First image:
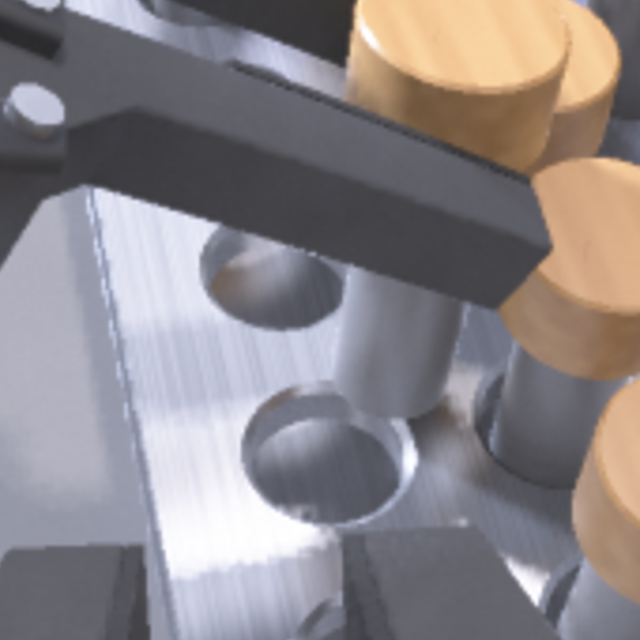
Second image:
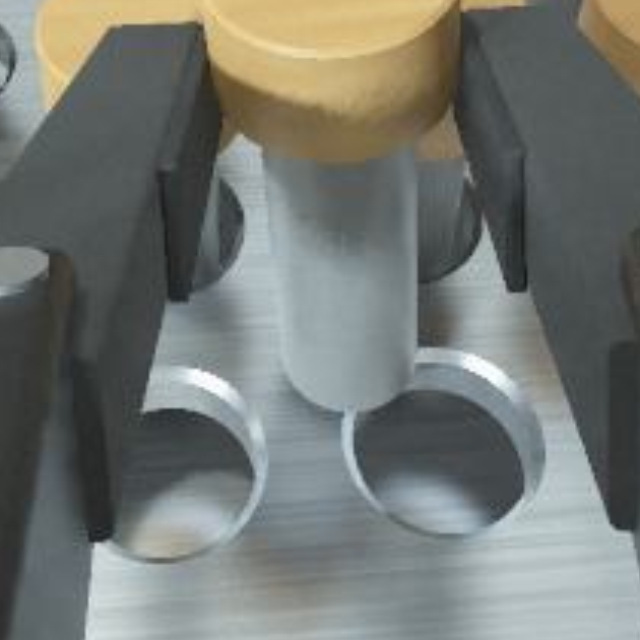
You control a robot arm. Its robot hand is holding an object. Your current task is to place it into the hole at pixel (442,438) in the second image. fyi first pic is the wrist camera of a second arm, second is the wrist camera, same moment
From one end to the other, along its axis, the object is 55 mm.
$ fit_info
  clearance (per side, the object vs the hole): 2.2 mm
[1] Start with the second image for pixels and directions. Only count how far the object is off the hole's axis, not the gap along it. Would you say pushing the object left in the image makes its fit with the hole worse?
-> Yes
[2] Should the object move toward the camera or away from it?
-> toward
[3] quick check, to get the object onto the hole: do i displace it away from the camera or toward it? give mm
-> toward the camera, 6.6 mm
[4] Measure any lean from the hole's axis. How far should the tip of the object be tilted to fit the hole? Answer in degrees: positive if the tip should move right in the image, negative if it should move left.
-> -5°
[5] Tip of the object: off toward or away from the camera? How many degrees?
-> Toward, 3°
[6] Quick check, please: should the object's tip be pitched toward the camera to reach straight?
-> No
